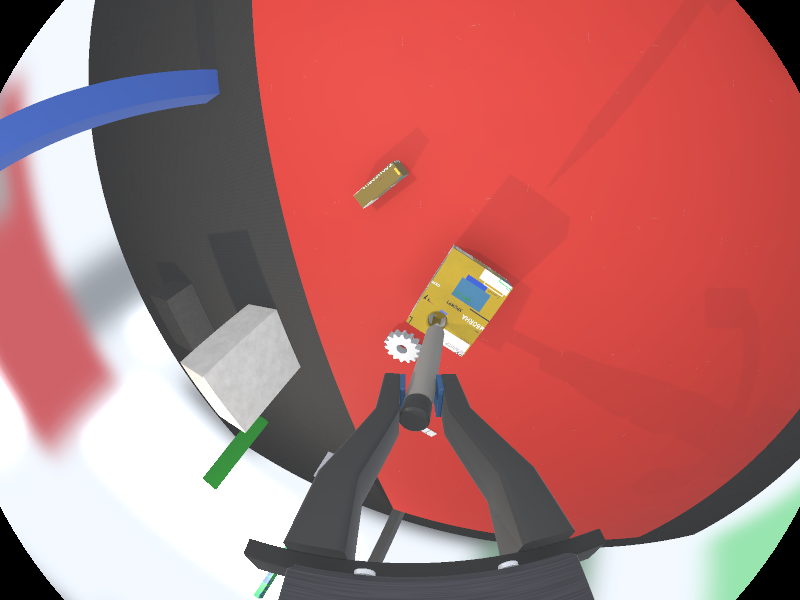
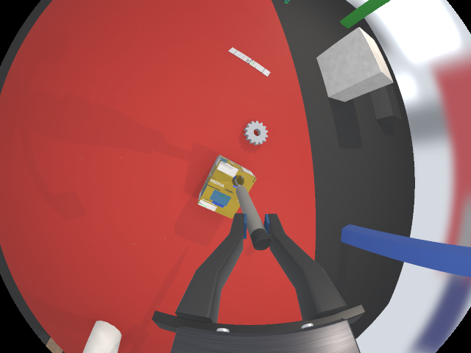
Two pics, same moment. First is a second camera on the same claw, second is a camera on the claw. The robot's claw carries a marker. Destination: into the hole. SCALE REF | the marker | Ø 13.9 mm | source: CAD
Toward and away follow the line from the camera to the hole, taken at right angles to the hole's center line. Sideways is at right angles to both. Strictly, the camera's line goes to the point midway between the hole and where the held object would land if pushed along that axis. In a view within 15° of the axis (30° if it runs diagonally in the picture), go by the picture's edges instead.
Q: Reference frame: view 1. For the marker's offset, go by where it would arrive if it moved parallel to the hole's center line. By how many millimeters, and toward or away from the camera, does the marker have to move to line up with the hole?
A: 2 mm away from the camera.
